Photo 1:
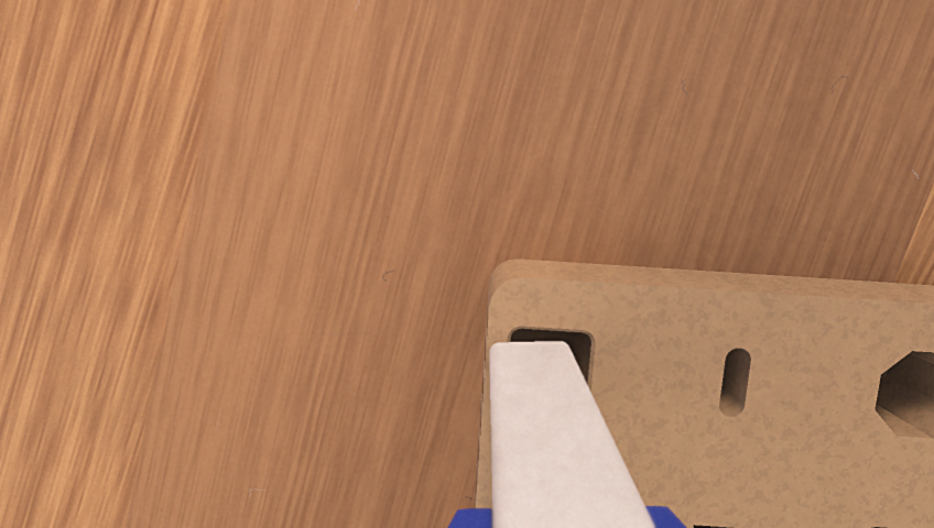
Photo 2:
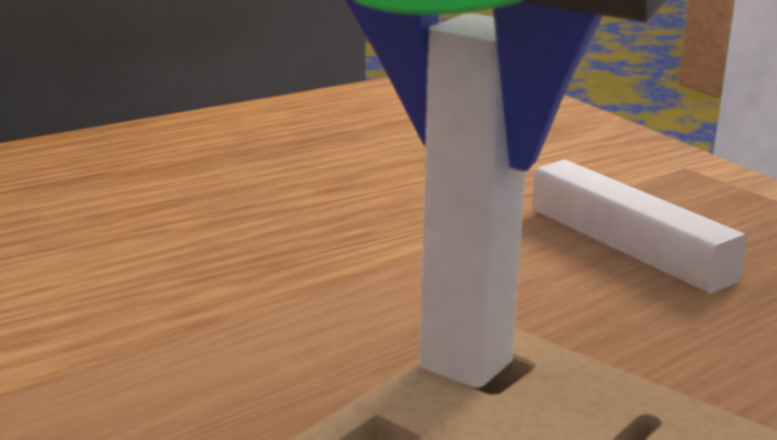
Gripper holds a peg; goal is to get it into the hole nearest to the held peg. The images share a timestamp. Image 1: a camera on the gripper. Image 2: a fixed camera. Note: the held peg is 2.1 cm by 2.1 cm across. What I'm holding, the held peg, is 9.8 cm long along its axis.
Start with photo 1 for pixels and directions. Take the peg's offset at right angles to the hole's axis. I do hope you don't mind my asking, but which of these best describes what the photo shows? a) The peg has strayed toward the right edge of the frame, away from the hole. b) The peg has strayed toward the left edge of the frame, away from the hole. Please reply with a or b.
b

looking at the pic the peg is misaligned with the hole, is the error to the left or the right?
to the left

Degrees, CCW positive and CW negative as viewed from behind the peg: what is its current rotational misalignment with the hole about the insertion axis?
5°

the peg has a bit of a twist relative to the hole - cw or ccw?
ccw

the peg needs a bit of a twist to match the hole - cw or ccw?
cw

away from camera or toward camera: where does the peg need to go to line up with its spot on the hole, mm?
toward camera, 1.1 mm
